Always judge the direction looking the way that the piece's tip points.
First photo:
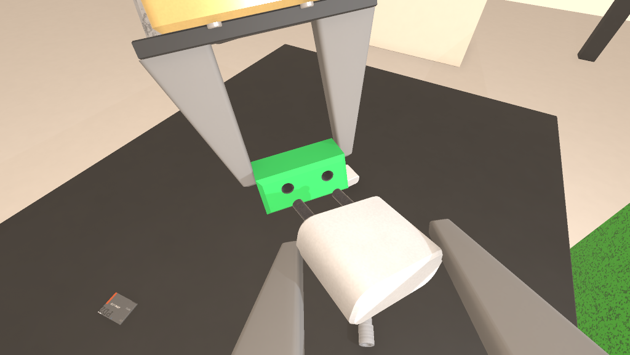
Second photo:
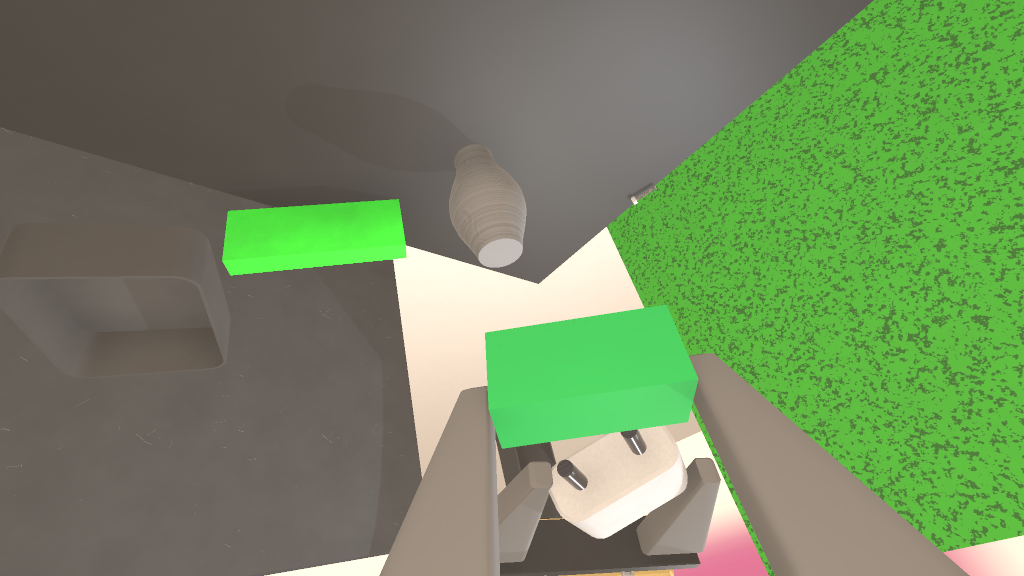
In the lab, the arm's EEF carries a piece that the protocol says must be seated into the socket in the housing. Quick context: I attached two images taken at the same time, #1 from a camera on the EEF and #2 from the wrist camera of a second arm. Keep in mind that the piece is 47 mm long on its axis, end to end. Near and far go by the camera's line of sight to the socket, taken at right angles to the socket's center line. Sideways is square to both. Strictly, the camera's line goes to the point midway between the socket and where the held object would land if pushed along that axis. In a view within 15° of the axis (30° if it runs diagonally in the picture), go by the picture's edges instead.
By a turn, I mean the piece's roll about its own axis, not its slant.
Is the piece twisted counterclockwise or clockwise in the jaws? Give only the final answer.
Clockwise
